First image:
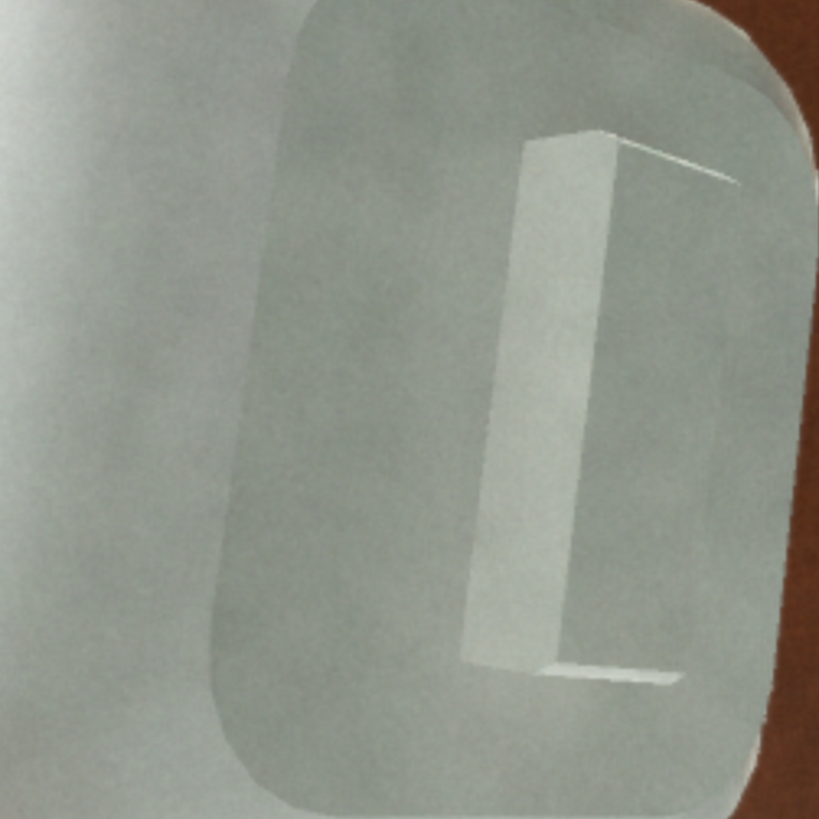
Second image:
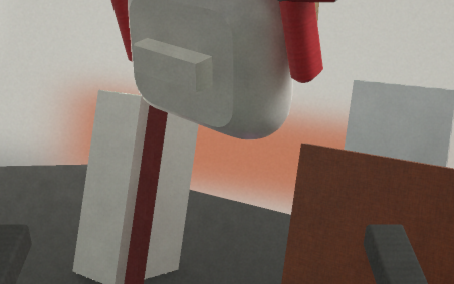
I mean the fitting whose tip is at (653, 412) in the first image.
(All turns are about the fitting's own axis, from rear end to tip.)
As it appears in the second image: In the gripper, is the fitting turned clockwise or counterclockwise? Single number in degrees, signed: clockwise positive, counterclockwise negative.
9

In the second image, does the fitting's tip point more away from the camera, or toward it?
toward
